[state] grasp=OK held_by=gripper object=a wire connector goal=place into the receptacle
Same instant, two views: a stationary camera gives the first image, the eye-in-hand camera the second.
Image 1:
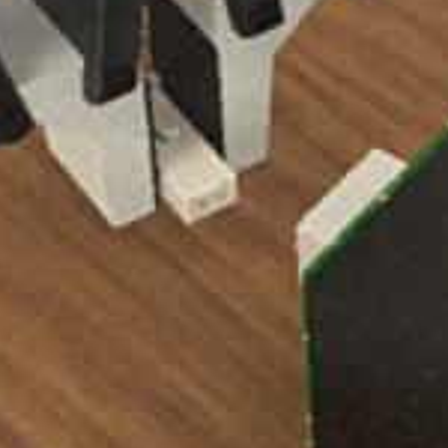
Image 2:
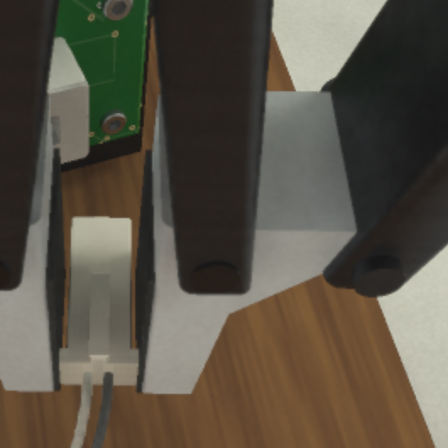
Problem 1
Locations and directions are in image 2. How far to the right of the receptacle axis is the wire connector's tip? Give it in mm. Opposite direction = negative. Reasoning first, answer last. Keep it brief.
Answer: Tip at [101, 228], receptacle at [32, 136]
Gap along the axis ≈ 17.4 mm
Pushed straight in, it lands at [60, 141]
Its miss has a component of 23.7 px to the right
Scale that way ≈ 6.87 px/mm
Offset = 23.7 / 6.87 = 3.4 mm
Answer: 3.4
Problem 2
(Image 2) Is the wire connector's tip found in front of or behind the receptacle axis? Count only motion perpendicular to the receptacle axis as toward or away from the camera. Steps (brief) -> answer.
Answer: Image 2: tip at [101, 228], receptacle at [32, 136]
Image 1: tip at [212, 200], receptacle at [337, 223]
Let g be the gap along the axis, d the offset away from image 2's camera, and s the offset to the right in image 2
s ≈ 3.5 mm
In image 2 it looks 14.8 mm out along the axis: 0.72 g + 0.7 d - 0.01 s = 14.8
In image 1 it looks 16.1 mm out along the axis: 0.91 g - 0.26 d + 0.33 s = 16.1
Solving: g = 17.4 mm, d = 3.3 mm
Answer: Behind
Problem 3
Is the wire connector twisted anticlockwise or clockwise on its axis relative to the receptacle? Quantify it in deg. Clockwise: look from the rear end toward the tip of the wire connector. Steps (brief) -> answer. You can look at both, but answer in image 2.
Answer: Across its tip, its midline runs from [72, 227] to [130, 228]
Matched to the receptacle, that would run from [72, 227] to [130, 228]
So it's rolled about 0°
Answer: 0°
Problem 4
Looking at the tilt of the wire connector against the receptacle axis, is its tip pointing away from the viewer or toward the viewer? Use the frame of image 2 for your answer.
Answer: Away
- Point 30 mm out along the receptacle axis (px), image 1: [156, 131]
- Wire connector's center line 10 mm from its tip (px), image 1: [173, 155]
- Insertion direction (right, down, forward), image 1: [0.81, 0.40, -0.42]
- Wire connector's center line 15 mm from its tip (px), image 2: [99, 319]
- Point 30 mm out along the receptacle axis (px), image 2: [104, 298]
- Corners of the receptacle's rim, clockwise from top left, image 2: [1, 129], [59, 114], [61, 143], [5, 158]
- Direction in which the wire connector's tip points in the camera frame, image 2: [0.02, -0.86, 0.51]
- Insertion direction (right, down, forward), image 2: [-0.34, -0.81, 0.47]
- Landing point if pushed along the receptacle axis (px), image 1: [318, 255]
